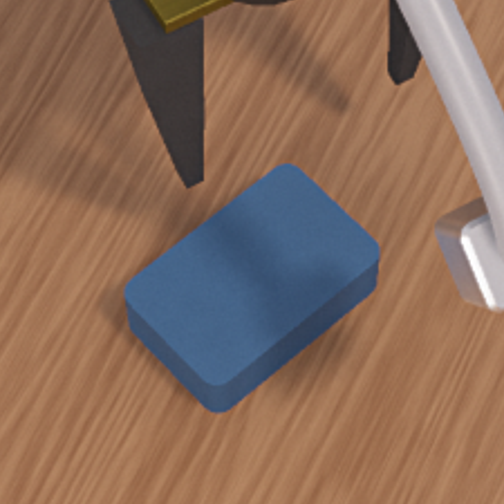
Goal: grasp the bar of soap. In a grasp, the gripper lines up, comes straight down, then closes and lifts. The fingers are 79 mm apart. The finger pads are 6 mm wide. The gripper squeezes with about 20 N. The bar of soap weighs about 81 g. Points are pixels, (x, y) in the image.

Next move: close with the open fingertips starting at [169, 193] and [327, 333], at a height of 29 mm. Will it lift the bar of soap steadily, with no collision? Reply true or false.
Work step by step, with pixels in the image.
Way in: clear.
Between the pads: nothing. They close 5 mm short of it.
Answer: false
